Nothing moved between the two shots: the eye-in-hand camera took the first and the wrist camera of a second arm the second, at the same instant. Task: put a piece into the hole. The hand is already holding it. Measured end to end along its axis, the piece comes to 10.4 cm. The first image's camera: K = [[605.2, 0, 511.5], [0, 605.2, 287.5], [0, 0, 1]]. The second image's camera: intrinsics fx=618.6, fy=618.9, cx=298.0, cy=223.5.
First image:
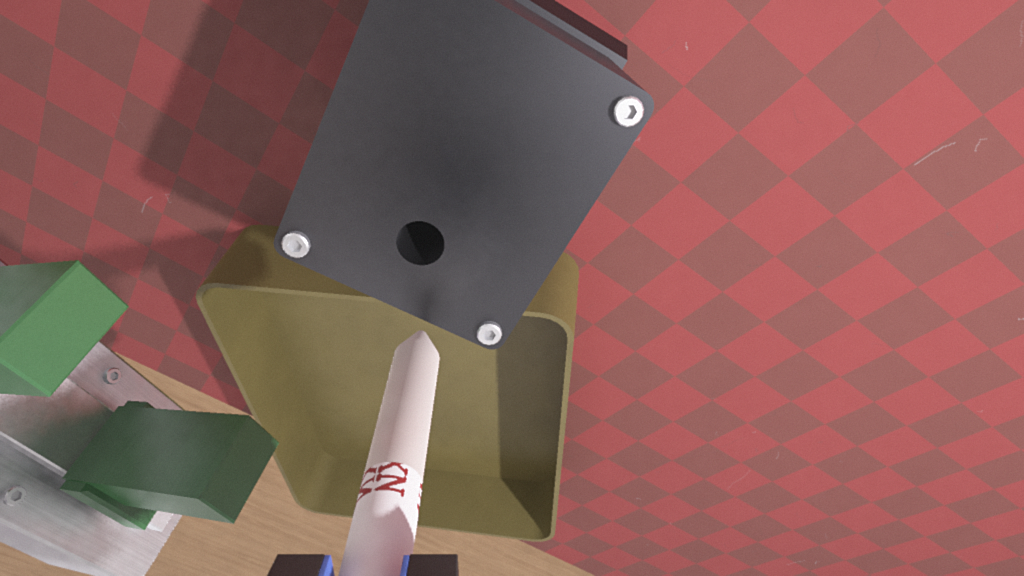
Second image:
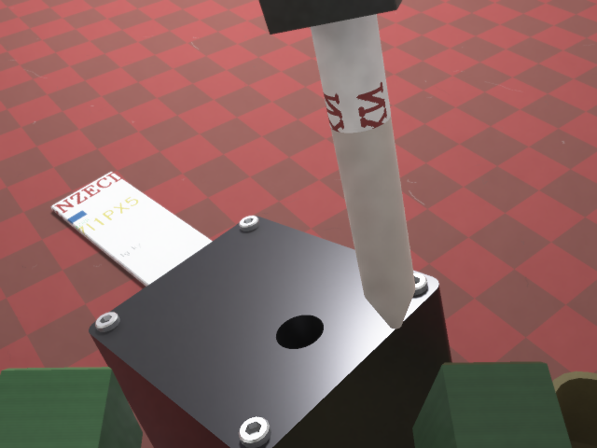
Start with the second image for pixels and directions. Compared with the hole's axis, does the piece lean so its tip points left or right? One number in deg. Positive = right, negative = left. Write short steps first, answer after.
Tip at (395, 324)
50 mm back along its center line: (361, 128)
If it were straight, that would be at (351, 130)
The difference has a component of 10.1 px right
At about 5.22 px/mm, that's 10.1 / 5.22 = 1.9 mm
Its tail end leans asin(1.9 / 50) = 2° that way, so its tip points left
Answer: -2

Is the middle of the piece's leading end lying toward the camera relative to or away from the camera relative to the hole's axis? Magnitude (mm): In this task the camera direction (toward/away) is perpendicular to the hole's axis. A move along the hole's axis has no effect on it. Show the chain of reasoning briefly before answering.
The second image: tip at (395, 324), hole at (299, 331)
The first image: tip at (421, 334), hole at (420, 243)
Let g be the gap along the axis, d the offset away from the second image's camera, and s the offset to the right in the second image
s ≈ 22.8 mm
In the second image it looks -5.7 mm out along the axis: 0.77 g + 0.63 d - 0.06 s = -5.7
In the first image it looks 23.6 mm out along the axis: 0.42 g - 0.63 d + 0.65 s = 23.6
Solving: g = 3.7 mm, d = -11.4 mm
Answer: Toward, 11.4 mm
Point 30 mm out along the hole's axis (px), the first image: (402, 300)
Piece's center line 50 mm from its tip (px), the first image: (393, 476)
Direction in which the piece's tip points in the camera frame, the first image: [-0.02, -0.50, 0.87]
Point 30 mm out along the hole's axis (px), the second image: (267, 234)
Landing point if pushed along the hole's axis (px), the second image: (398, 336)
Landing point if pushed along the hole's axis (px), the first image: (422, 327)

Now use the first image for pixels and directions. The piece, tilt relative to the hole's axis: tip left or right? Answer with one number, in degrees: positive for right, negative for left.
-1

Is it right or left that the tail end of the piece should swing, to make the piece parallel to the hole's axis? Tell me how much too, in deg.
Left, 1°
